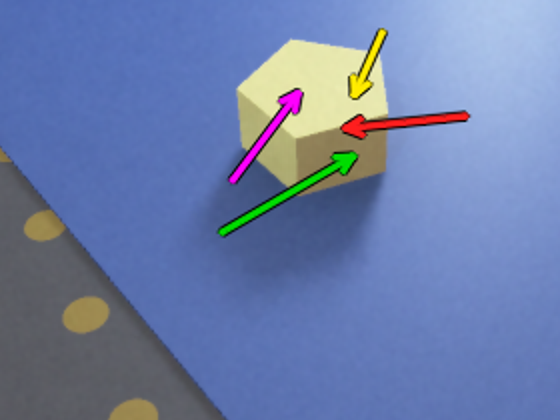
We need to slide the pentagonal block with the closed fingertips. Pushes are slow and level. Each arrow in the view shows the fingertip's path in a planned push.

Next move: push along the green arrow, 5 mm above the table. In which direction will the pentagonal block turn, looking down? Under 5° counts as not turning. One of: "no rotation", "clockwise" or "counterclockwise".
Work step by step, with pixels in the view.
The push goes from (222, 232) to (352, 156).
In the view, it goes mostly right.
The center of mass is at (319, 114). Projected to the push's height, it's at (319, 131).
The push's line passes below the center of mass.
Pushing right, below the center of mass, turns it counterclockwise.
Answer: counterclockwise
